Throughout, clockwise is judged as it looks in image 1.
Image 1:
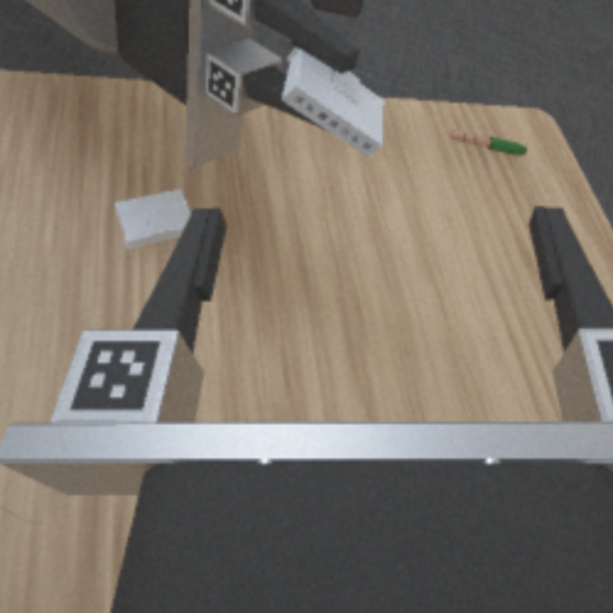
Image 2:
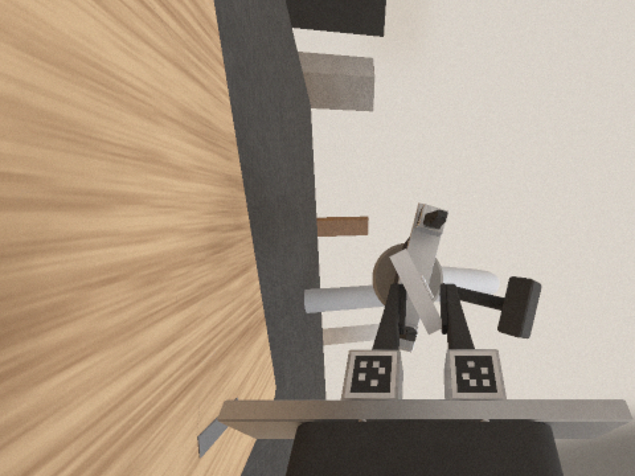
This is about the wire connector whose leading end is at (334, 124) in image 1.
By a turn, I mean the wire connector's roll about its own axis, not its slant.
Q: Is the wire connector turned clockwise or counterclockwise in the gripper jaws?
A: clockwise
